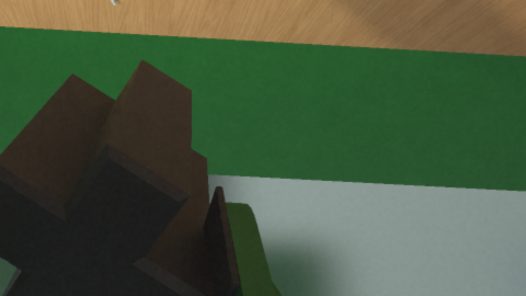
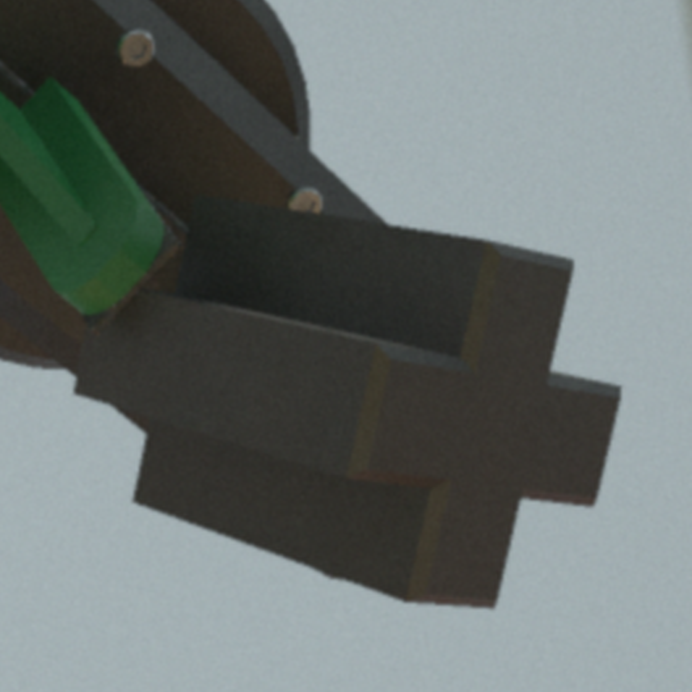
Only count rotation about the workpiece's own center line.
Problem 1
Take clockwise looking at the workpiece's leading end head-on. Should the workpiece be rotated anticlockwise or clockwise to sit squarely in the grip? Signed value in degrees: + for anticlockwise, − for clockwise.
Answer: -27.1
